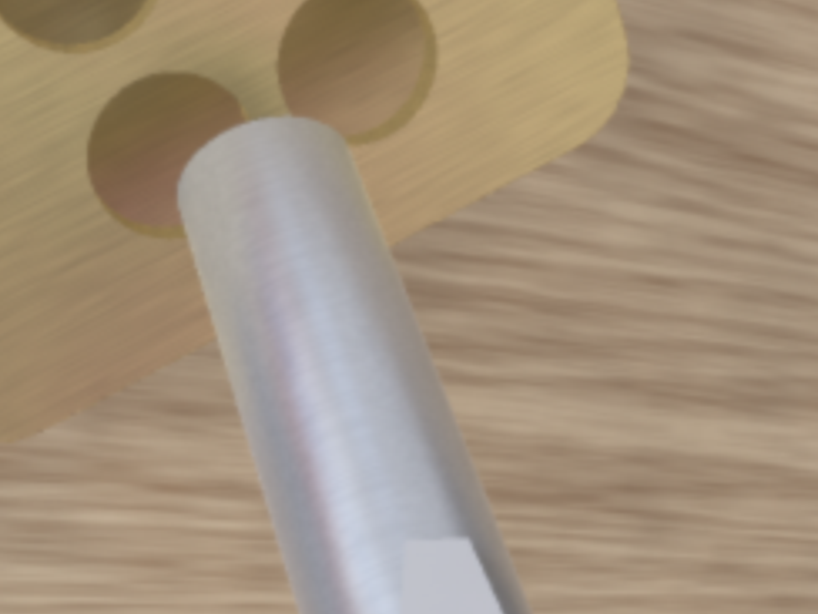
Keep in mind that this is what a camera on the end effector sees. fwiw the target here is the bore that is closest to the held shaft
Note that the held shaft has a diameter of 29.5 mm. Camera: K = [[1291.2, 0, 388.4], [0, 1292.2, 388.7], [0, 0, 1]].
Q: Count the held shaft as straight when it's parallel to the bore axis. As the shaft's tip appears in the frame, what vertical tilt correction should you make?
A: Tip tilted down

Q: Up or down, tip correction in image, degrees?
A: Down 29°

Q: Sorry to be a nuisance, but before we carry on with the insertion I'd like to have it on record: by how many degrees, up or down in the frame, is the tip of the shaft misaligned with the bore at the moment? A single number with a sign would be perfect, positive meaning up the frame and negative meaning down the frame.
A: +29°

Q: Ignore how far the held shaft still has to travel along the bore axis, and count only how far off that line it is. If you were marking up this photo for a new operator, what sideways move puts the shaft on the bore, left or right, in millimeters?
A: Left, 11.6 mm
